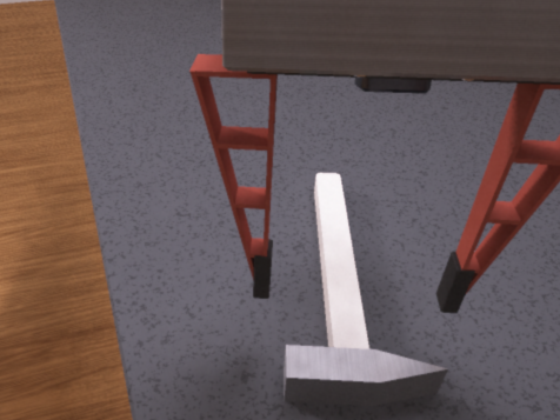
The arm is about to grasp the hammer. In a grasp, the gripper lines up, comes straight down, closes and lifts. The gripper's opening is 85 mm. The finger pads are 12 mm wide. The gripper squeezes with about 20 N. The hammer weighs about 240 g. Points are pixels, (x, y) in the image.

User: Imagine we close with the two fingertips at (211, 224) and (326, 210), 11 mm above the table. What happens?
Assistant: A finger hits the hammer on the way in.
